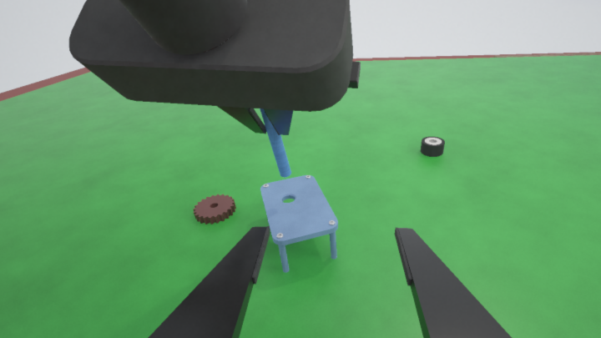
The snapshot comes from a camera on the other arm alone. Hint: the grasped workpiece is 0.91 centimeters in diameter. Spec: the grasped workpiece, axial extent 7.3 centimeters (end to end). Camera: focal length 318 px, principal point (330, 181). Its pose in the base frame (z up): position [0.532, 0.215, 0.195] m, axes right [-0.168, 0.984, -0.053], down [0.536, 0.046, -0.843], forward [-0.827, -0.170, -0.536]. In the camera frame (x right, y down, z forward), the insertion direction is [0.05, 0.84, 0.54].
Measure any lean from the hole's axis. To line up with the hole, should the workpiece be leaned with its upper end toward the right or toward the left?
Its upper end should be leaned toward the right.

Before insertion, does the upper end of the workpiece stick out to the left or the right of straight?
left

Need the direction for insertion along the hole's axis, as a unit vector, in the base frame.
[0.00, 0.00, -1.00]

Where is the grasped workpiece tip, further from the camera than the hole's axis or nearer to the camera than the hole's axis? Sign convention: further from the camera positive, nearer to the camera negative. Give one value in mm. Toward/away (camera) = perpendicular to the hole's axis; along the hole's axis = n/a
-7.6

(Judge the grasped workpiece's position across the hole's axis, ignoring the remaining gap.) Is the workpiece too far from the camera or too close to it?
Too close to the camera, by 7.6 mm.

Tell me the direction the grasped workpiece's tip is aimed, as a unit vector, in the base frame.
[-0.12, 0.07, -0.99]

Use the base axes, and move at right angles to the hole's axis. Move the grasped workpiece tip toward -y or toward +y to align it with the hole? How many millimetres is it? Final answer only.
-y, 3.7 mm

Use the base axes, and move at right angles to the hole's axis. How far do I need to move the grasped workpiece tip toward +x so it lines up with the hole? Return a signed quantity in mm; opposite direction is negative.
-6.7
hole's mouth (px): (288, 198)
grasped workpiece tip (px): (285, 174)
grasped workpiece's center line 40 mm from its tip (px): (273, 131)
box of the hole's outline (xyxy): [281, 194, 294, 202]
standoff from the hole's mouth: 28.7 mm
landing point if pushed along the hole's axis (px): (290, 203)
